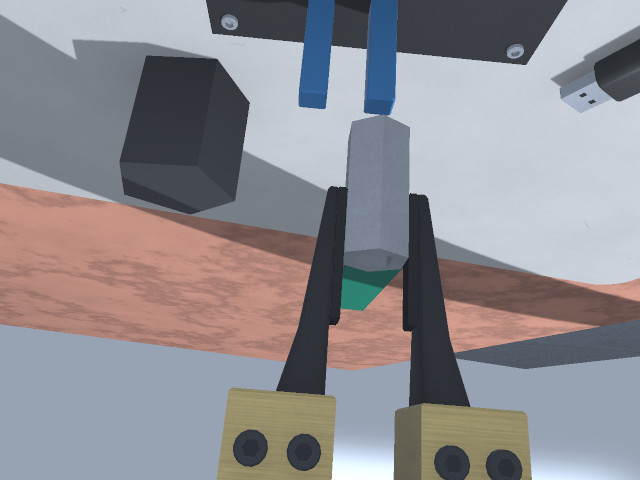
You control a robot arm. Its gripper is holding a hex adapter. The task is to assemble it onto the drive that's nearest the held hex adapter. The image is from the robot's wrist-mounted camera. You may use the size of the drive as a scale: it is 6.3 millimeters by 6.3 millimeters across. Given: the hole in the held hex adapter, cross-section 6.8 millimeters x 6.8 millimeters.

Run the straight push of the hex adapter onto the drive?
Yes. It's lined up and straight, so push it straight on.
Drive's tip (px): (379, 107)
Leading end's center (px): (378, 132)
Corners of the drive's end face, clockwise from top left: (369, 98), (393, 101), (388, 115), (365, 113)
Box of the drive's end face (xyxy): [365, 98, 393, 115]
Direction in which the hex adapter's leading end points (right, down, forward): [0.07, -0.93, 0.36]
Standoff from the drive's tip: 0.0068 m
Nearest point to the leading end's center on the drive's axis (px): (378, 132)
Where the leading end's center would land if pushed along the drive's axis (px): (379, 107)
